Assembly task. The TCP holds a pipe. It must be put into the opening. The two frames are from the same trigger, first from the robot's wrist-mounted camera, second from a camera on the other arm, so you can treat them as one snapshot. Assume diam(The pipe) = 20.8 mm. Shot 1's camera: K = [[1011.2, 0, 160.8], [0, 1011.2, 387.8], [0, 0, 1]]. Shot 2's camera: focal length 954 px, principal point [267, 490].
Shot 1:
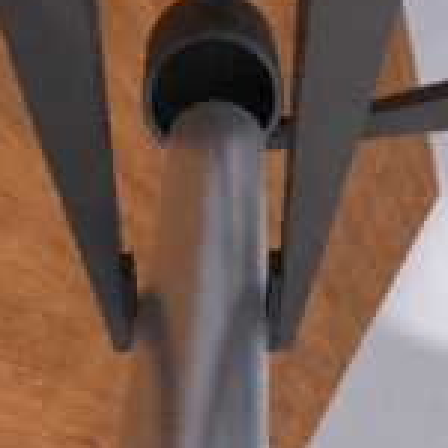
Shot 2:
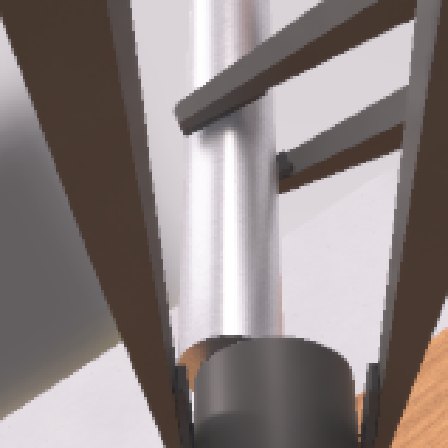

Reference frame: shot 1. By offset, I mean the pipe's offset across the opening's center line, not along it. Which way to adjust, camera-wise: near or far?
Near.
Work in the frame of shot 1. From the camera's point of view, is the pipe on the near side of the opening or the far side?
The far side.
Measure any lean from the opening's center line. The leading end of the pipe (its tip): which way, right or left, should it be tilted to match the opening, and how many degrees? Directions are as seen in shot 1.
Left, 3°
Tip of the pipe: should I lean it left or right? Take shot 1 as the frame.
Left.
